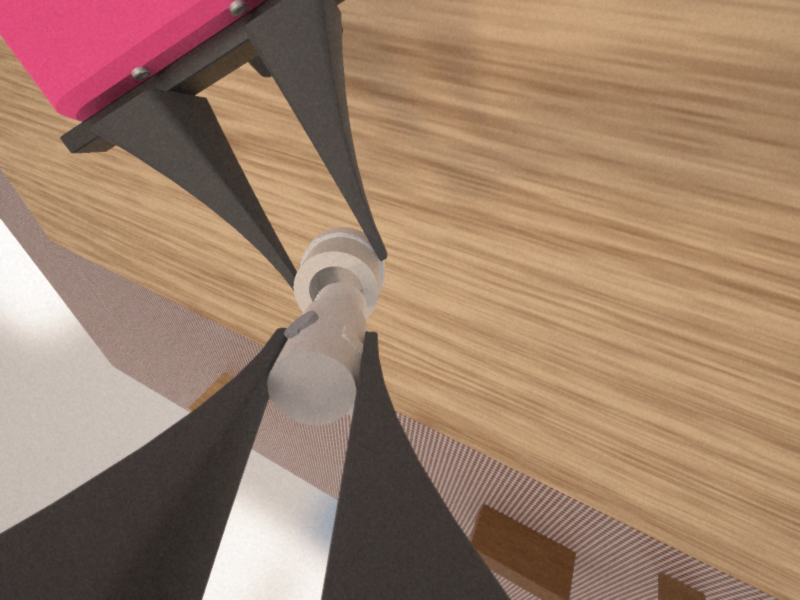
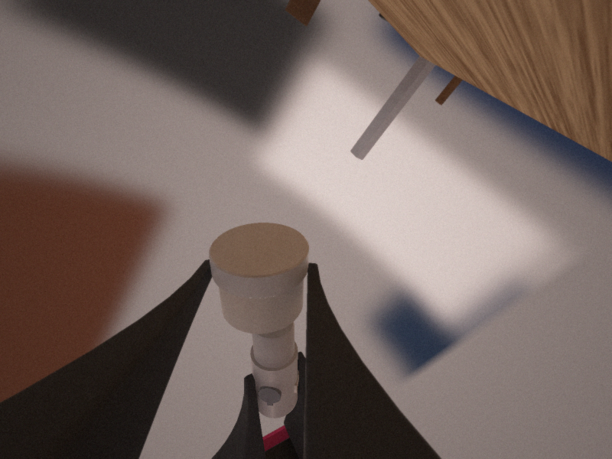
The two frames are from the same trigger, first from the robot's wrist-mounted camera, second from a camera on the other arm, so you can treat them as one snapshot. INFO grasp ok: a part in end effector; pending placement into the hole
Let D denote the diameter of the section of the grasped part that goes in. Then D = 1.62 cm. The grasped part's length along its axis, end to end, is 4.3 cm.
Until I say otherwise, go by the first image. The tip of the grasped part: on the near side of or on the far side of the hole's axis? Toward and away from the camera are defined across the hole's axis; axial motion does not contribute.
Near side

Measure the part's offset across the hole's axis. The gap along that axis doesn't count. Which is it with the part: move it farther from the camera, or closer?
Move it farther from the camera, 1.5 mm.

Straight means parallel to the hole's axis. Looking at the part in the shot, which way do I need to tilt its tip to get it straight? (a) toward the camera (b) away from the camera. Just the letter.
a

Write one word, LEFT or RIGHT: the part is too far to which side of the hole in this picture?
RIGHT

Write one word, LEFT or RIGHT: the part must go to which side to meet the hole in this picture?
LEFT

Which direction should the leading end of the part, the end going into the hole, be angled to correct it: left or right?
left

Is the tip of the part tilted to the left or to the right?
The tip is tilted to the right.
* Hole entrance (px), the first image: (336, 291)
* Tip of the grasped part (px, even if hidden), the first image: (341, 305)
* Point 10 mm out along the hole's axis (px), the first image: (331, 305)
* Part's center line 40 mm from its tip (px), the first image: (314, 382)
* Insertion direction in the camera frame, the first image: [0.00, -0.42, 0.91]
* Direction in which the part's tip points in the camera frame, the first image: [0.02, -0.38, 0.93]
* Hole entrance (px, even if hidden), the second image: (263, 301)
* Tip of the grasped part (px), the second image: (273, 322)
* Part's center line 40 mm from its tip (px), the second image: (275, 392)
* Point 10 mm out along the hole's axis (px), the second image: (264, 322)
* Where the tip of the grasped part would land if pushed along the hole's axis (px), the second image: (272, 300)
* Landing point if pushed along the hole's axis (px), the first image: (345, 290)

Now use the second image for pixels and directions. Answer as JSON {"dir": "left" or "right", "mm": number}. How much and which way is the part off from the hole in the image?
{"dir": "right", "mm": 3.2}

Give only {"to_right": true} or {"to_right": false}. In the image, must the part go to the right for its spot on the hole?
{"to_right": false}
